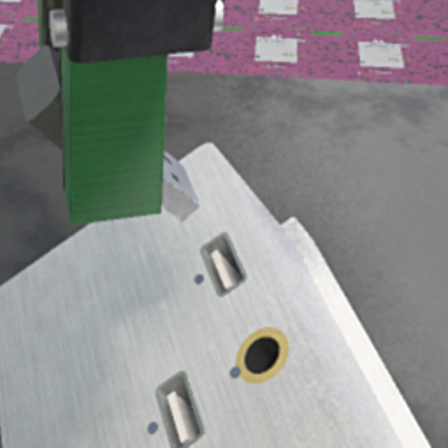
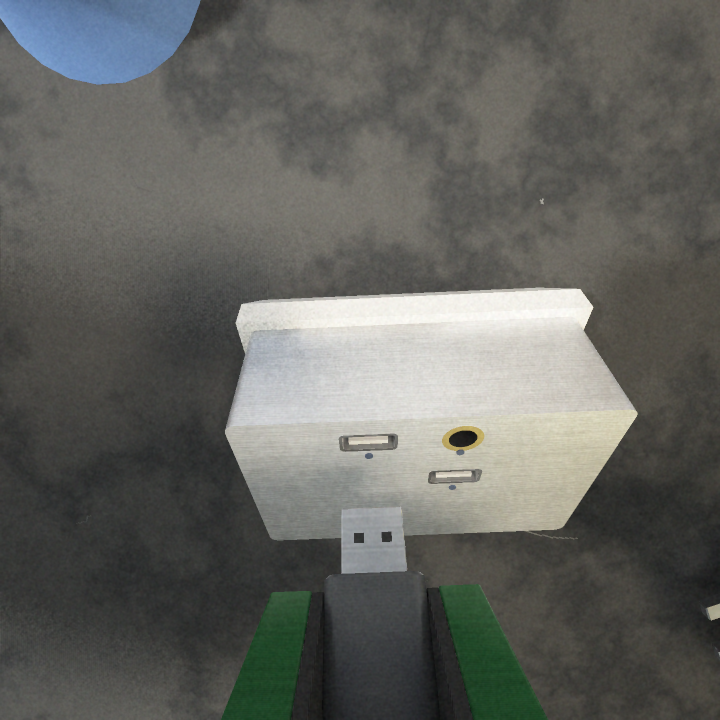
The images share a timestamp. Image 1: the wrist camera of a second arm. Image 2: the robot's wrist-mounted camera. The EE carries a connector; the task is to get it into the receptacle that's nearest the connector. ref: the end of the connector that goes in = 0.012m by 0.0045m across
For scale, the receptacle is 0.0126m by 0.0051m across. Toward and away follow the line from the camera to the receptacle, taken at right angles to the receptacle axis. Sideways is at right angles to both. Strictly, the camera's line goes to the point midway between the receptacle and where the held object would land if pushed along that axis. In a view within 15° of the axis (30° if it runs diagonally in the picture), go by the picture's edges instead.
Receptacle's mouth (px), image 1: (222, 263)
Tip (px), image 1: (183, 193)
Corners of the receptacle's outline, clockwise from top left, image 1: (202, 249), (224, 234), (244, 278), (221, 294)
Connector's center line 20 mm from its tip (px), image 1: (106, 134)
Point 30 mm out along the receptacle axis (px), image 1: (134, 164)
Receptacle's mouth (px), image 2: (368, 442)
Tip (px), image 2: (371, 510)
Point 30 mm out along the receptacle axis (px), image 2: (374, 575)
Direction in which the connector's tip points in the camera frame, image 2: [-0.03, -0.80, 0.61]
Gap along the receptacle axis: 18.8 mm
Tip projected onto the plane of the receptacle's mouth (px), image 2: (368, 434)
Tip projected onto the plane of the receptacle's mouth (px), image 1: (236, 253)
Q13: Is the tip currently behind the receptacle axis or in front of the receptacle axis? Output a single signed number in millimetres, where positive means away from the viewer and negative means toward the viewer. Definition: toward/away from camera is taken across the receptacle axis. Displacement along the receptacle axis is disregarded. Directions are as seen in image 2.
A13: -3.2
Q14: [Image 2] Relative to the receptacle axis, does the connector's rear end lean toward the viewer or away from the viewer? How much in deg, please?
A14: 9° away
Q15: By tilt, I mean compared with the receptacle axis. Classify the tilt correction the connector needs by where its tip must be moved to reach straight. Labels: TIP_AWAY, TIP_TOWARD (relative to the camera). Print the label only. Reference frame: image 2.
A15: TIP_AWAY
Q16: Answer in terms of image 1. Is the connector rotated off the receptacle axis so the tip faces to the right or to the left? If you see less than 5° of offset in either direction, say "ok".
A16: Right
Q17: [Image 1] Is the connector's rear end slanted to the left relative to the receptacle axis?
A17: Yes
